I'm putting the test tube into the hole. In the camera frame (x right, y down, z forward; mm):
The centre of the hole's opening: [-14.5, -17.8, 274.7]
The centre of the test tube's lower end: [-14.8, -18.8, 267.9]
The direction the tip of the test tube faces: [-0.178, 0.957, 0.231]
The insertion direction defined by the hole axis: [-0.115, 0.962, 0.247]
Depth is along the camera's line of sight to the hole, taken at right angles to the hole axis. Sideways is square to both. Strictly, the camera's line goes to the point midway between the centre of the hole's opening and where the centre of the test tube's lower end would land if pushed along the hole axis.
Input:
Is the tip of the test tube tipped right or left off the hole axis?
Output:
left
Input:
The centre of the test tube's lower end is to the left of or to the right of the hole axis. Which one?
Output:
left
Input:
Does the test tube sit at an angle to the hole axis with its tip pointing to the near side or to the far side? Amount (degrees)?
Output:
1° to the near side
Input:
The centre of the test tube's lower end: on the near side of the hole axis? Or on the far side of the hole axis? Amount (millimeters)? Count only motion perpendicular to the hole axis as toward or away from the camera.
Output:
6.2 mm to the near side
